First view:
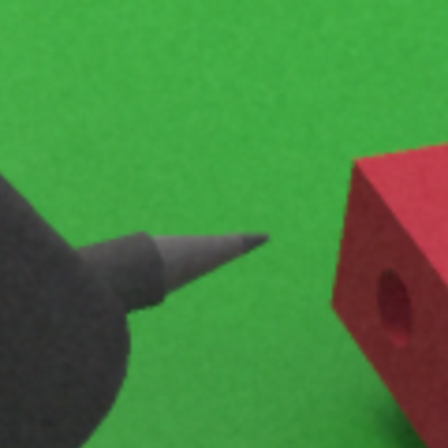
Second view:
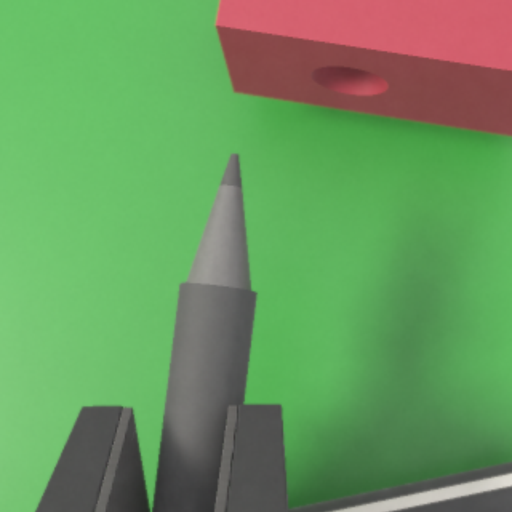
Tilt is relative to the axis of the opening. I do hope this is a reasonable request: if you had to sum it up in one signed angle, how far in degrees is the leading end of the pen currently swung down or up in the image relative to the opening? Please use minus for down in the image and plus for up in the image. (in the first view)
+4°

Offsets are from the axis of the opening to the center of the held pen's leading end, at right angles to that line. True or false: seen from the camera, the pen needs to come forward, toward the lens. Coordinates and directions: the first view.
True

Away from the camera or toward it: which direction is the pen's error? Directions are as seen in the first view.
Away from the camera.

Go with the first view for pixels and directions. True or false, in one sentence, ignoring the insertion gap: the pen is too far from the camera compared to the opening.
True, it is too far from the camera.

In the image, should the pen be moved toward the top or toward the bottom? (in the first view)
Bottom

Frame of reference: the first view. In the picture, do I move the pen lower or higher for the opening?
Move it lower in the picture.
